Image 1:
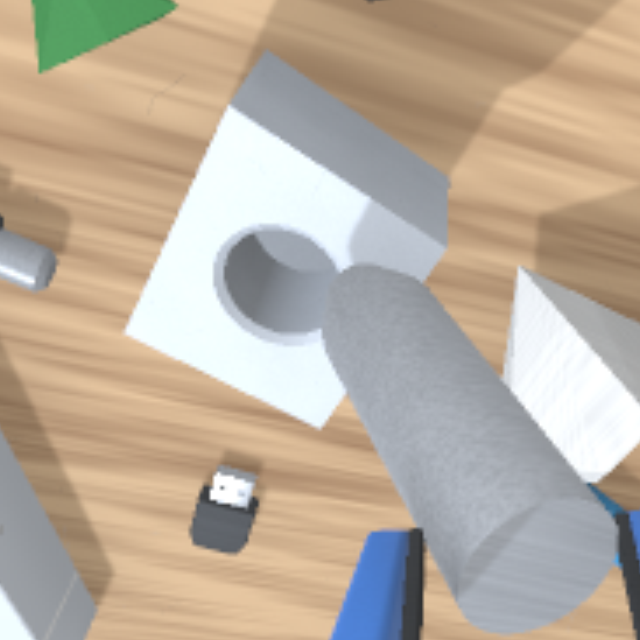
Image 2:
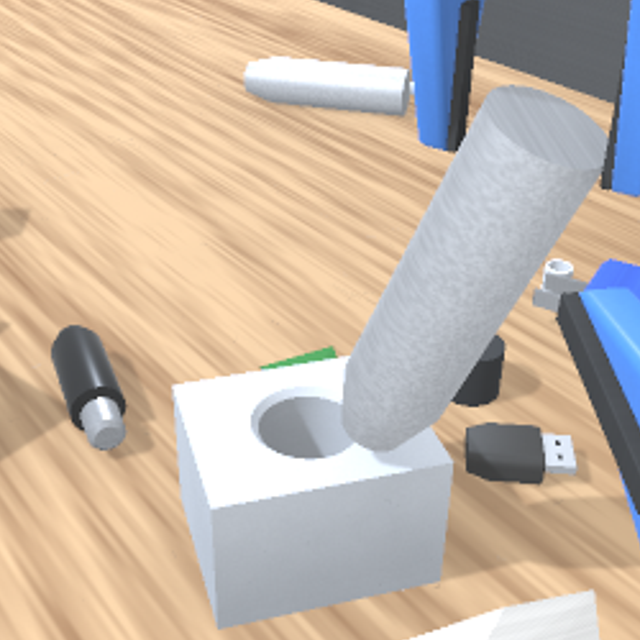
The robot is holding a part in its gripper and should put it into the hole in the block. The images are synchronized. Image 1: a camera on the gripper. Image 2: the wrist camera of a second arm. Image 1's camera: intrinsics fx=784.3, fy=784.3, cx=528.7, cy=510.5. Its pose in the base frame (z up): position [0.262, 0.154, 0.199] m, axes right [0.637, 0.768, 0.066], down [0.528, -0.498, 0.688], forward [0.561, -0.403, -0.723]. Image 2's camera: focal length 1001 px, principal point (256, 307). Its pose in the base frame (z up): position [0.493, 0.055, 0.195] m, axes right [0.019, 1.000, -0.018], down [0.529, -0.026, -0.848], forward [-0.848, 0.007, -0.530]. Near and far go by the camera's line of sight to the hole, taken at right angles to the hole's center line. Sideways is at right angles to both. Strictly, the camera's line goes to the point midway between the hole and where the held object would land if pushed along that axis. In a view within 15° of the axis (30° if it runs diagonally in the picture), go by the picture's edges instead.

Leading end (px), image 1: (363, 299)
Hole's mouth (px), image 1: (282, 288)
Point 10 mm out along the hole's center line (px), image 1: (274, 311)
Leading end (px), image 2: (372, 425)
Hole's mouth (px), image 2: (308, 420)
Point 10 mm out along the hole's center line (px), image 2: (308, 388)
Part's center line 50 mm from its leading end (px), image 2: (461, 274)
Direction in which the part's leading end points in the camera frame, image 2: [-0.28, 0.69, 0.67]
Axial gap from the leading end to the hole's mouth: 7 mm
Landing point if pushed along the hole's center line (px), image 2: (371, 448)
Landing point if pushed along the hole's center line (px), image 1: (365, 283)
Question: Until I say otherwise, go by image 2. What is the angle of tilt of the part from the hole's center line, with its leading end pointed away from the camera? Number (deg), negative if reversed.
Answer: 11
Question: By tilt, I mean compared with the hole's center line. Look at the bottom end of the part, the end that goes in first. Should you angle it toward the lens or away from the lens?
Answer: toward
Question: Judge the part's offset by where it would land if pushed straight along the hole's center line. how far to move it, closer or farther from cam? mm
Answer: farther, 9 mm
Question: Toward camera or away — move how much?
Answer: 9 mm away from the camera.
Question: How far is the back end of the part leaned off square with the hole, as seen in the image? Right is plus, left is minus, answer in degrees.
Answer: 18°
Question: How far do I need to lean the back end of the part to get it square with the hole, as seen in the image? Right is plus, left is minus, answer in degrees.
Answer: -18°
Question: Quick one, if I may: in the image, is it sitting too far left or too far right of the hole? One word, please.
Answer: right
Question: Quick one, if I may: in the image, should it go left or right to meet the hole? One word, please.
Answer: left
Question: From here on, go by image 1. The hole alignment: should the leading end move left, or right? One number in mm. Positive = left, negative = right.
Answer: 16
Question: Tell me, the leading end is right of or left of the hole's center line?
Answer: Right
